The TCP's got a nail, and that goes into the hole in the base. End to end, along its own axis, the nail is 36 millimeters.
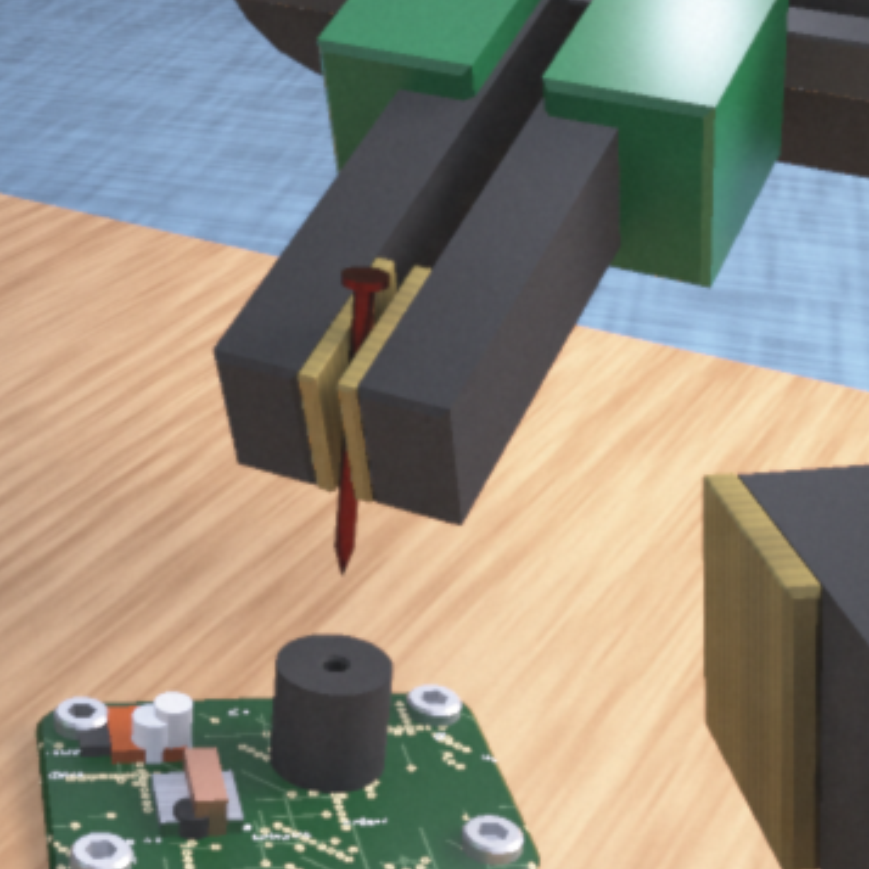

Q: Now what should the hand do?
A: It's lined up and straight, so guide it straight in.
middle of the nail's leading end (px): (342, 575)
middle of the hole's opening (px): (334, 663)
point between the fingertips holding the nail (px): (334, 442)
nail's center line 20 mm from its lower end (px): (354, 414)
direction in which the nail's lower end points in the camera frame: [-0.04, 0.91, 0.42]
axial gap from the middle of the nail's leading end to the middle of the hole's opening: 11.6 mm
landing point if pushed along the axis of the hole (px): (335, 663)
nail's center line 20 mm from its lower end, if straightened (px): (355, 414)
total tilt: 0°
